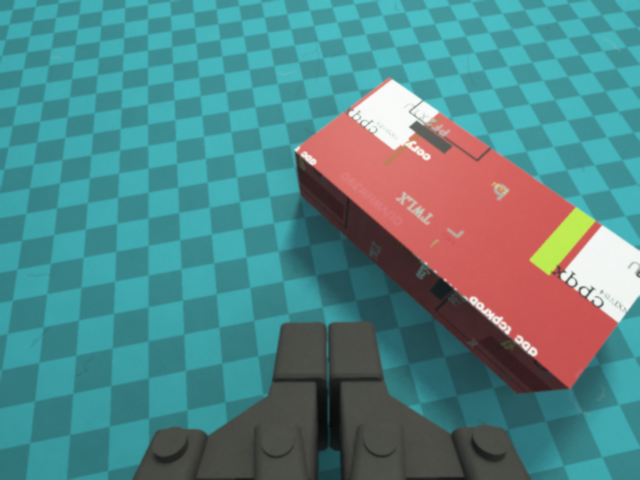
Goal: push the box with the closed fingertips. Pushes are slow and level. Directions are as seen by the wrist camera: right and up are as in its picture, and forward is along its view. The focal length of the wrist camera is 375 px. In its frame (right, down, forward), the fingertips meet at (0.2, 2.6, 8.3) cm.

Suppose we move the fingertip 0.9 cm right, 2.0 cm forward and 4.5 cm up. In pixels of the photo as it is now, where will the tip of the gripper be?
(358, 170)

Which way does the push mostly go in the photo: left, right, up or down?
up

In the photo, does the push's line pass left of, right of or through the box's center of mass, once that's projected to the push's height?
Left of it

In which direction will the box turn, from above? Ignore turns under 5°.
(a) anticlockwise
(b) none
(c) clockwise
c

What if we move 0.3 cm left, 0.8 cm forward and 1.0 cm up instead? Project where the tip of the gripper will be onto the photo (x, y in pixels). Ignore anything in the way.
(313, 306)

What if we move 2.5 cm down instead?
(327, 473)
